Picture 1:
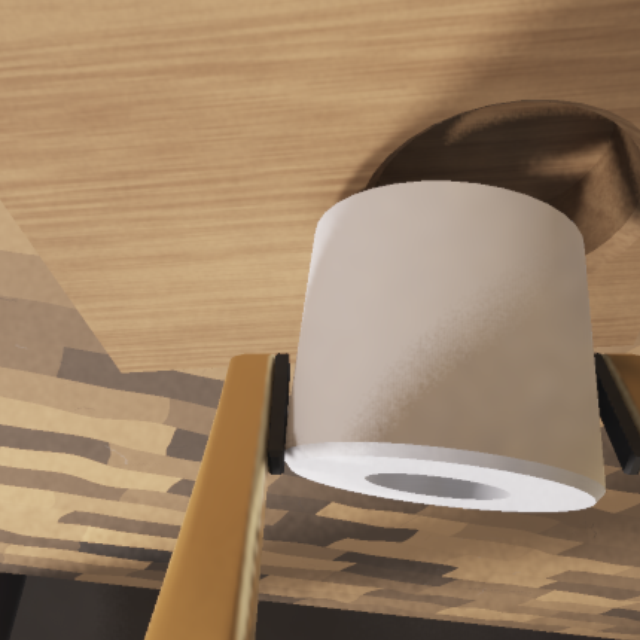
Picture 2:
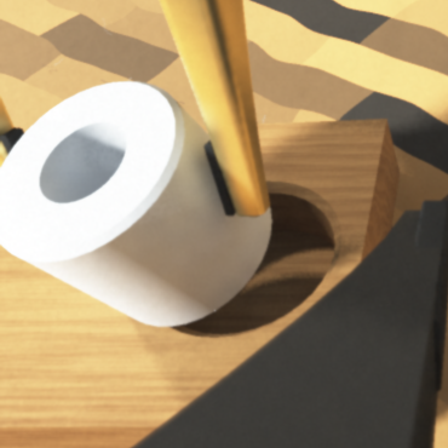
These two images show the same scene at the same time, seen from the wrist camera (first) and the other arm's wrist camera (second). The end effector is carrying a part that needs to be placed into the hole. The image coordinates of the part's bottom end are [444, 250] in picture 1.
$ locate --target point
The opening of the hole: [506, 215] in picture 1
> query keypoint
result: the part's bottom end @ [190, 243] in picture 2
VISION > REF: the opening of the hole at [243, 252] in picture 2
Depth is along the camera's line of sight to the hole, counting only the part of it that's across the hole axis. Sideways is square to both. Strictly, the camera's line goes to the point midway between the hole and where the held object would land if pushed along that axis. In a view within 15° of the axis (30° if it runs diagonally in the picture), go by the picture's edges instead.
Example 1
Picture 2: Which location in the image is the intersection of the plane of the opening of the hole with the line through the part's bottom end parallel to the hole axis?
[199, 257]
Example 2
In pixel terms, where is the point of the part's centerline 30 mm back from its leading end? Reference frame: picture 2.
[90, 167]
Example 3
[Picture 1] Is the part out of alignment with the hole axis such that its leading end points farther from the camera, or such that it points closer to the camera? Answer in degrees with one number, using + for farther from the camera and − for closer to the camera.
-10
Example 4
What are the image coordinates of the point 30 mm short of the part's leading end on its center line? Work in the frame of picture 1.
[437, 470]
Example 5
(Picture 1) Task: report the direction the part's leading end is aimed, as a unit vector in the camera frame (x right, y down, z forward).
[0.12, -0.84, 0.52]
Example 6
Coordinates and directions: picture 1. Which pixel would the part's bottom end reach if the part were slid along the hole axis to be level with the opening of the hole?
[440, 225]
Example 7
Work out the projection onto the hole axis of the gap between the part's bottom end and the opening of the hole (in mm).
4.8 mm
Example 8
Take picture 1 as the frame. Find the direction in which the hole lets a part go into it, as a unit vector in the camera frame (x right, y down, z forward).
[0.00, -0.72, 0.69]
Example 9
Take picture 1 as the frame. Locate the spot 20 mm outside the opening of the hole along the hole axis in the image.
[536, 333]
